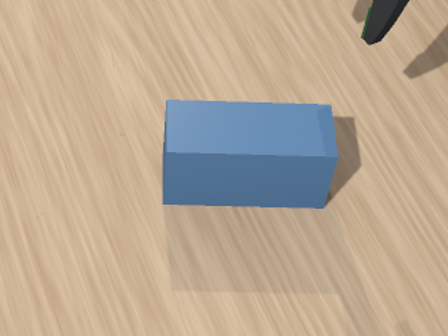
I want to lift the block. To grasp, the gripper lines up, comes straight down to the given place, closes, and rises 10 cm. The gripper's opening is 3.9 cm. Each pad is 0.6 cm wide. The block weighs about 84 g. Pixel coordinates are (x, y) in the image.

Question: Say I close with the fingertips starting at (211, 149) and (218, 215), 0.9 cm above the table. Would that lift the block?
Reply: No
